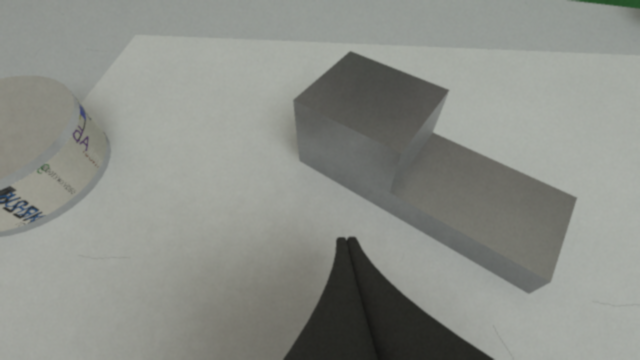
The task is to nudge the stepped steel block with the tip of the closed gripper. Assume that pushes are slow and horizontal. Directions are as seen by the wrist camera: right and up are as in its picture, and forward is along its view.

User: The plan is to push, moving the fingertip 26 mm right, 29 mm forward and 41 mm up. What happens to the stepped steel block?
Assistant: It slides along with almost no turn.
